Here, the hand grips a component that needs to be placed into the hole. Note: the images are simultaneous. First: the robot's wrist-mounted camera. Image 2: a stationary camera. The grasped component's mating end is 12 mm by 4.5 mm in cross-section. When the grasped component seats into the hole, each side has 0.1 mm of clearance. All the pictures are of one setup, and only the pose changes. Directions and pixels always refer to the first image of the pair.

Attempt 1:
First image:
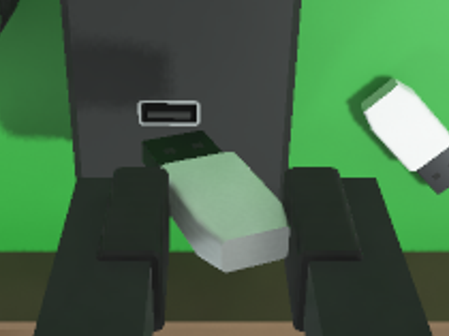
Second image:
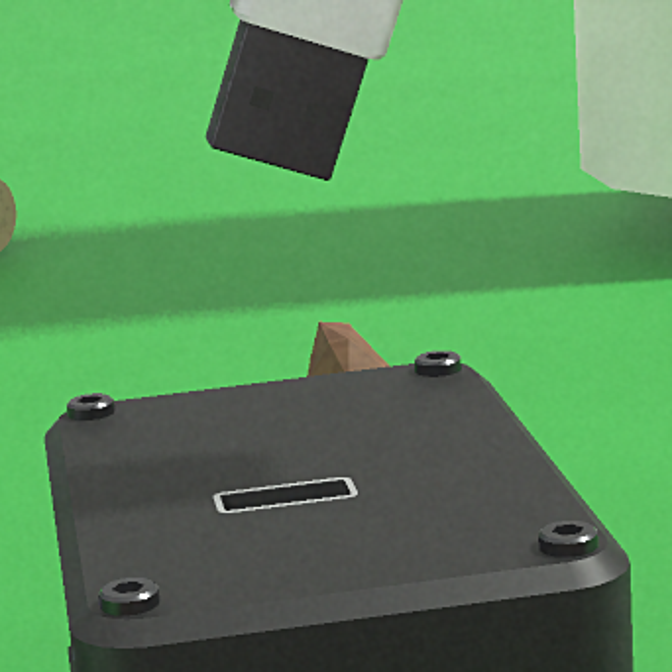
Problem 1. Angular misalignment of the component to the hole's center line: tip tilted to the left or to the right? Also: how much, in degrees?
left, 22°
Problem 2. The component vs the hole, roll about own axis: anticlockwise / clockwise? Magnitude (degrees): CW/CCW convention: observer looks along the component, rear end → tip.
anticlockwise, 1°
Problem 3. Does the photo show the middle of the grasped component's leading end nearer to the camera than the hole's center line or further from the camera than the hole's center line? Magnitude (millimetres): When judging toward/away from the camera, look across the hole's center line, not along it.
nearer, 8 mm
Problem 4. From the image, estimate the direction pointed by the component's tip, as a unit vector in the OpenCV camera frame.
[-0.38, -0.52, 0.77]

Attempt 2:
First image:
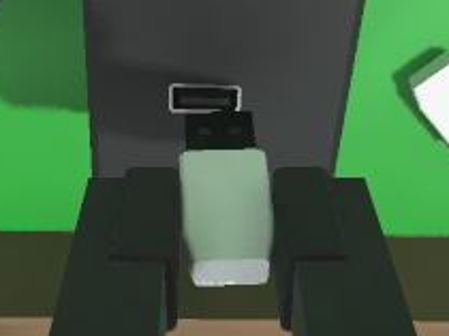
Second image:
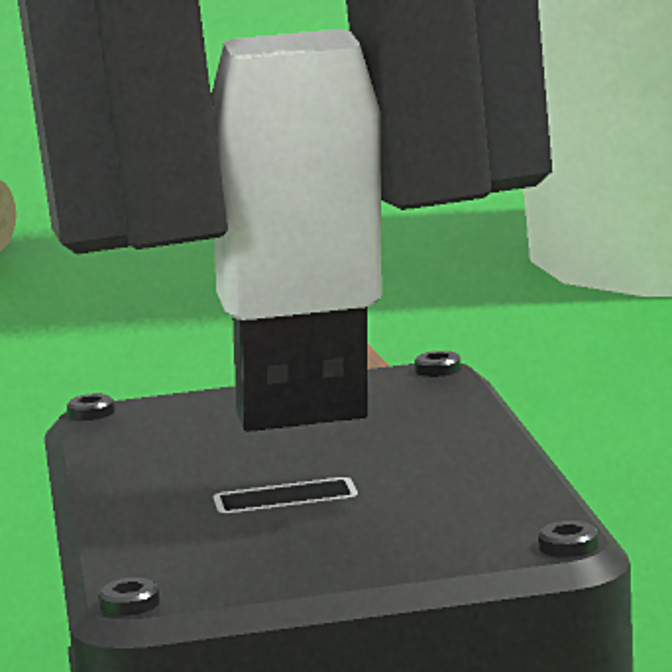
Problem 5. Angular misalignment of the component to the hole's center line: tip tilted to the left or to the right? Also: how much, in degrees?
left, 1°
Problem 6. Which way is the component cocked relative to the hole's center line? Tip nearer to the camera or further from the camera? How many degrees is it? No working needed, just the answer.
nearer, 9°
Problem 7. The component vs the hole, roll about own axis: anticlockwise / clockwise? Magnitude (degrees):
anticlockwise, 3°
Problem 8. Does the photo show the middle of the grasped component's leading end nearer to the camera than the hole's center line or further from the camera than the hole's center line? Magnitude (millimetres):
0 mm
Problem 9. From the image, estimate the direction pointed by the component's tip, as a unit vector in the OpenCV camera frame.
[-0.04, -0.74, 0.68]
